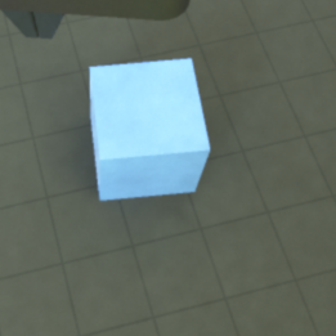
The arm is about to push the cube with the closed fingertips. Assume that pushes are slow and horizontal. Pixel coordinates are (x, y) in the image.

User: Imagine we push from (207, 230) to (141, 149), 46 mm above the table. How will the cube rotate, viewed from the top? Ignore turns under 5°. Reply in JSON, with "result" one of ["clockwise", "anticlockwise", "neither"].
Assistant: {"result": "clockwise"}
